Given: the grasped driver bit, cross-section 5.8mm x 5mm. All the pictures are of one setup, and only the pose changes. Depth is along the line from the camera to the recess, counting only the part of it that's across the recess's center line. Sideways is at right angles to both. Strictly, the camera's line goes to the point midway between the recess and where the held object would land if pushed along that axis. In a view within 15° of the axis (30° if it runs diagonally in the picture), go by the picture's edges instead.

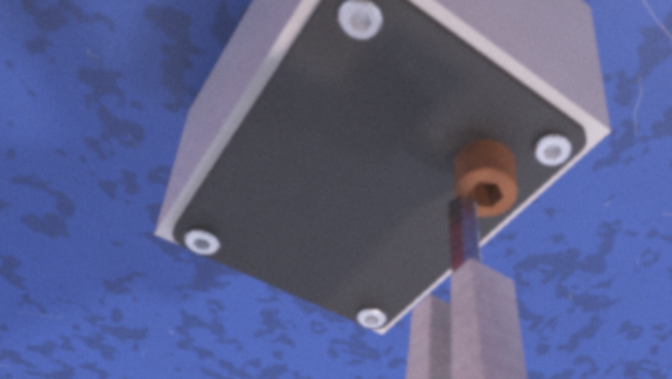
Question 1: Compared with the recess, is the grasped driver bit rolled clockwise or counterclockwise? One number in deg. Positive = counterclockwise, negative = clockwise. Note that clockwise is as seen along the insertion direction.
-14
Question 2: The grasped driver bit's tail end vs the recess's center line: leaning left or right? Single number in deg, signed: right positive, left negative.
2
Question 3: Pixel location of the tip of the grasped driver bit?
(462,205)
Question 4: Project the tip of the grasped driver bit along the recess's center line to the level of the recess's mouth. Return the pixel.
(462,204)

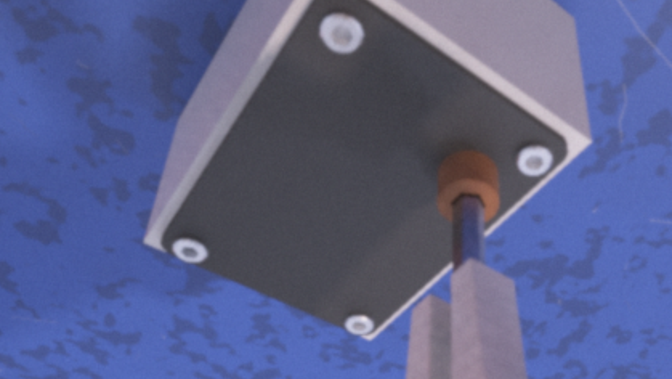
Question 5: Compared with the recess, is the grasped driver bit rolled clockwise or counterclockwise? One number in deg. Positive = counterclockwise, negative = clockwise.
0
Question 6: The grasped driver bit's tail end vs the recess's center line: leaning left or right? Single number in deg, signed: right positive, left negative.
0
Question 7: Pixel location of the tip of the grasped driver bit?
(468,206)
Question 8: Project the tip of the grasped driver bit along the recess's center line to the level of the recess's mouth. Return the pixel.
(468,204)

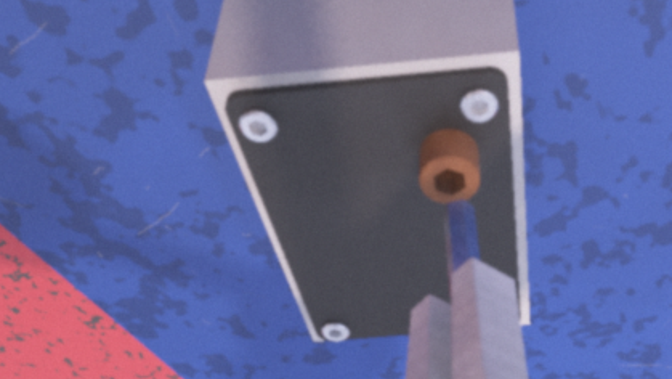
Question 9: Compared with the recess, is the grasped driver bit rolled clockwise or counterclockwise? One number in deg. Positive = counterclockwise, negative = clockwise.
-21
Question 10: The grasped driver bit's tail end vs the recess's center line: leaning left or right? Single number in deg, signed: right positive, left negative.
2
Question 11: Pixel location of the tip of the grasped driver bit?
(458,209)
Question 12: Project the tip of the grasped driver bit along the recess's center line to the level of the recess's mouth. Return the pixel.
(457,185)

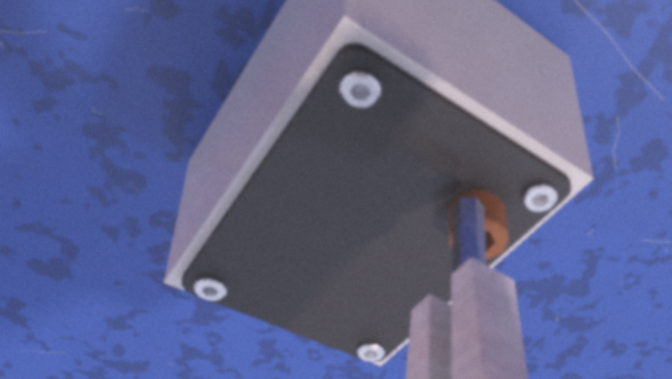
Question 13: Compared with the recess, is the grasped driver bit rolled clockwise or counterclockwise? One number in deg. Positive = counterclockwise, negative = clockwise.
8
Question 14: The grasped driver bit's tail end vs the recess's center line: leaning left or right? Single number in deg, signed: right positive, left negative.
-2
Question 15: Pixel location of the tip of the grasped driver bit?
(468,206)
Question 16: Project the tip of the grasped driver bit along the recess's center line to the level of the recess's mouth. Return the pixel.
(468,205)

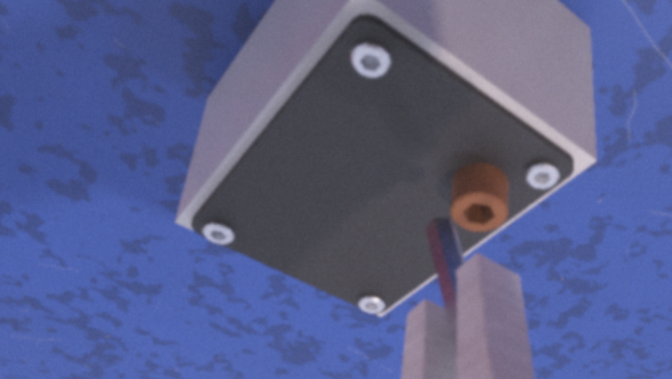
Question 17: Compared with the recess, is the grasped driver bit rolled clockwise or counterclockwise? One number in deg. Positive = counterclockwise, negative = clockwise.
2
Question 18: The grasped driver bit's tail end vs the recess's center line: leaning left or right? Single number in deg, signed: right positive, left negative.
12
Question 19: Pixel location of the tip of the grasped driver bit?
(440,227)
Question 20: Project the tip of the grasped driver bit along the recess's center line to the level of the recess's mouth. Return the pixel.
(442,194)

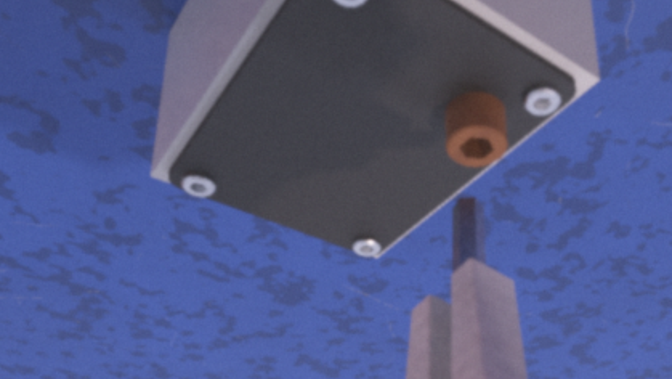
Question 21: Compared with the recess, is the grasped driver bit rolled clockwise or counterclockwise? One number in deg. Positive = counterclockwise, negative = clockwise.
12
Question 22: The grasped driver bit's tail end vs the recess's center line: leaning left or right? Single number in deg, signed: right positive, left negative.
-1
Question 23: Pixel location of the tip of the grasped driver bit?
(468,206)
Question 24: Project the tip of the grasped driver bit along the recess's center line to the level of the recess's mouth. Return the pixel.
(466,158)

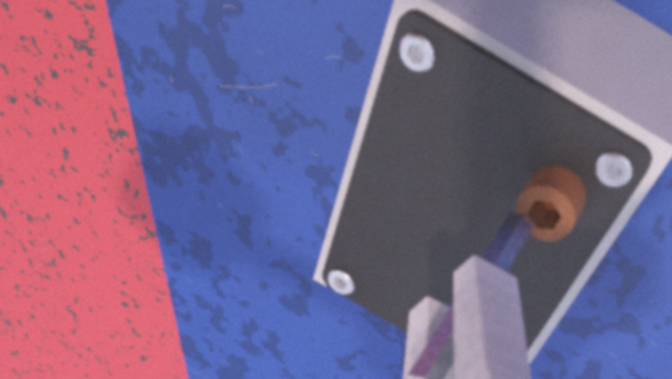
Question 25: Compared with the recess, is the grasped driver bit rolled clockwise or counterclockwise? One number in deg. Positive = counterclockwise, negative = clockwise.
-1
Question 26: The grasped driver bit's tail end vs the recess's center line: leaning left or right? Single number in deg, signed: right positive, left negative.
0
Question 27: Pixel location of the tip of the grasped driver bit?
(519,223)
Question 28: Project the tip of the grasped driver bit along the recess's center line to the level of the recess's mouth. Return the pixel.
(523,216)
